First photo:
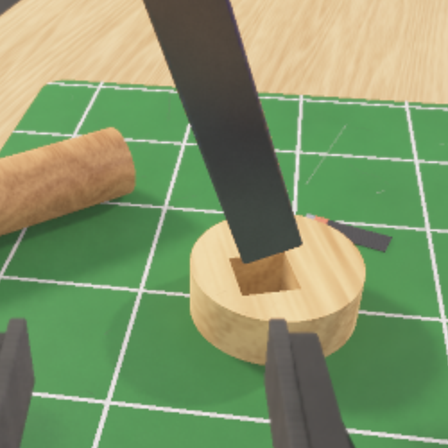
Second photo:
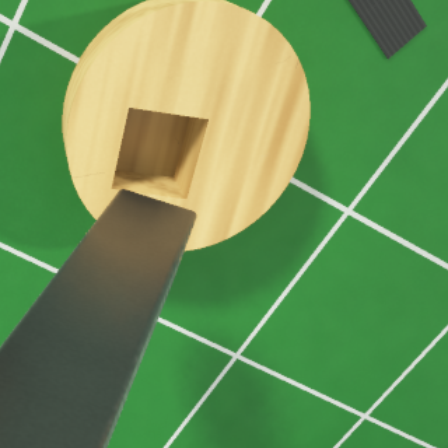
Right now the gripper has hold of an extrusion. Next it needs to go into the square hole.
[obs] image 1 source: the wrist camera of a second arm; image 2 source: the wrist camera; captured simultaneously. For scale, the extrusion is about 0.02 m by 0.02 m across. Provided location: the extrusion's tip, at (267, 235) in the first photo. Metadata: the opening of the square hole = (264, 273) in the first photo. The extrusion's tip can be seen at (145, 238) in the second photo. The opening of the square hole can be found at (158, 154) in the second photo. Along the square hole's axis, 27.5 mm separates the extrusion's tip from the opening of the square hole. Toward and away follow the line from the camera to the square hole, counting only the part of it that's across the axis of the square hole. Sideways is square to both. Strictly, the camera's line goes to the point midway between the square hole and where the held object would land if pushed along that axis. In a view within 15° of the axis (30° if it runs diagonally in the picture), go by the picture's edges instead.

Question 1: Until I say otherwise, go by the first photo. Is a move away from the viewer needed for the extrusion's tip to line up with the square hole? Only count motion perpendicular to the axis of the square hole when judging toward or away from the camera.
Yes
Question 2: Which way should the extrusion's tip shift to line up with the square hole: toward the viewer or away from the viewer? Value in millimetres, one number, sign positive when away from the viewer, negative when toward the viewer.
14.2
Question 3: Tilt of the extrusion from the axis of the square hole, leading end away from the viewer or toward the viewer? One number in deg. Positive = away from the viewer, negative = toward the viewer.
6.7
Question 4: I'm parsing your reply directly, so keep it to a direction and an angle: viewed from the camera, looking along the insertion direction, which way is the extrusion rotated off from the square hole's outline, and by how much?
clockwise 4.0°
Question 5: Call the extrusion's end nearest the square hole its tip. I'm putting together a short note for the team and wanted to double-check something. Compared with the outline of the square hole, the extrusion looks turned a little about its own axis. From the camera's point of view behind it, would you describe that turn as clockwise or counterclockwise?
Clockwise
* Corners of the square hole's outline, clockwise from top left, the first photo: (228, 258), (284, 252), (301, 289), (242, 296)
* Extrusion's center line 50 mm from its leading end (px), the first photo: (223, 108)
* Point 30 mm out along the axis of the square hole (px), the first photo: (270, 204)
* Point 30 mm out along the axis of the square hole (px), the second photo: (179, 190)
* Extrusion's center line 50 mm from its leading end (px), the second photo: (100, 321)
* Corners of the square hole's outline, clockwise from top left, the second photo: (128, 107), (208, 119), (186, 199), (111, 188)
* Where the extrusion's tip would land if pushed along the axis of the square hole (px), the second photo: (131, 201)
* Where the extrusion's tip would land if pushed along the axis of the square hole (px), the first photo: (261, 299)
